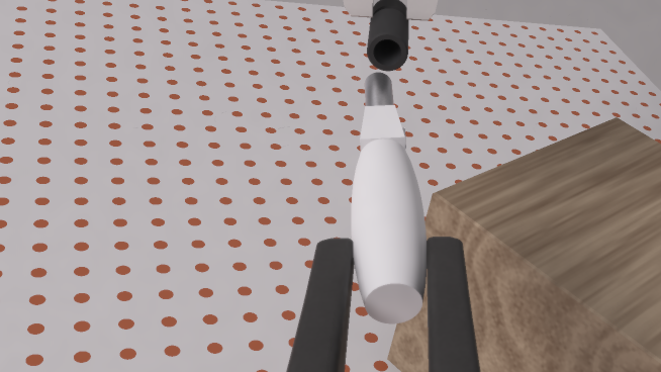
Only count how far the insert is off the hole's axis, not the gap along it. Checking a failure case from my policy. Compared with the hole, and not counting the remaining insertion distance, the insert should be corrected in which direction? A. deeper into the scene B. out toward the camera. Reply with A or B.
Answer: B
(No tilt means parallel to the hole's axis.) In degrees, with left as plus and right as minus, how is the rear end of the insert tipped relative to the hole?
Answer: -5°
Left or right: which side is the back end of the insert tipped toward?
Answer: Right
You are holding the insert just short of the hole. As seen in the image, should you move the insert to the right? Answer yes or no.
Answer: Yes
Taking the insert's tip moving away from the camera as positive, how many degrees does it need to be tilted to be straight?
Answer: 6°
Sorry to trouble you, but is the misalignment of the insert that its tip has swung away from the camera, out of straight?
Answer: No
